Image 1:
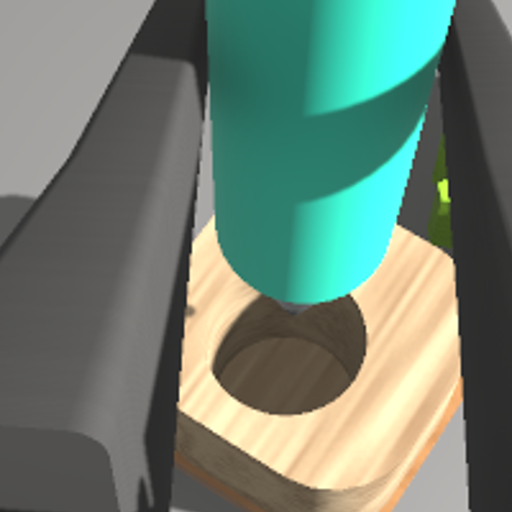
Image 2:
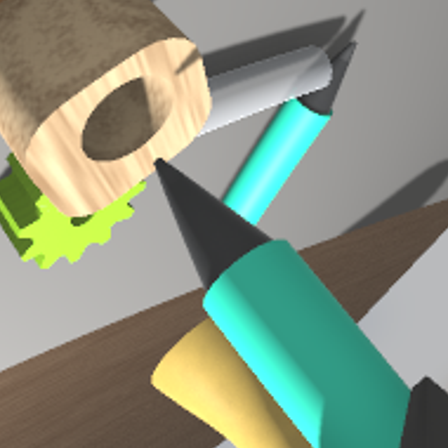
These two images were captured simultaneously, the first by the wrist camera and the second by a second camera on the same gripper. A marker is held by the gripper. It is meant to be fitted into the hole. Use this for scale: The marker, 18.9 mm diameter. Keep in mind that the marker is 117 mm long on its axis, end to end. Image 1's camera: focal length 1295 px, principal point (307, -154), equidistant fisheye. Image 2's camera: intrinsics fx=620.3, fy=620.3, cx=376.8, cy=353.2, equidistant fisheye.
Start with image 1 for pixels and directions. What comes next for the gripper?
It's lined up and straight, so slide it straight in.
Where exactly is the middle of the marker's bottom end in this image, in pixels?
(293, 308)
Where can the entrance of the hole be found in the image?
(285, 338)
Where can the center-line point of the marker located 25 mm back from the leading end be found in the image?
(301, 237)
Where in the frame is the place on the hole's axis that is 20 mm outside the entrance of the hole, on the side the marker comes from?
(285, 287)
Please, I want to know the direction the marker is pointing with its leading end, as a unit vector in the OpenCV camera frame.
[-0.05, 0.63, 0.78]
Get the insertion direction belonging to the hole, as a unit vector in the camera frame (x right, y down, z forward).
[-0.02, 0.64, 0.76]
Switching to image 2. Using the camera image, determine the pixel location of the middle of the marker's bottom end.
(157, 161)
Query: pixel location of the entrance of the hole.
(128, 120)
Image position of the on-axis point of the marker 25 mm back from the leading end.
(230, 255)
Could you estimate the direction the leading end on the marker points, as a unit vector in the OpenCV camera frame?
[-0.63, -0.77, 0.08]
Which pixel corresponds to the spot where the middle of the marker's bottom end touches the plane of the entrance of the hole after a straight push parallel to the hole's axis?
(126, 123)
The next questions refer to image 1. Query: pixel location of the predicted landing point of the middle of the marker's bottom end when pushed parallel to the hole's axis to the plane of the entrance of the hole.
(292, 337)
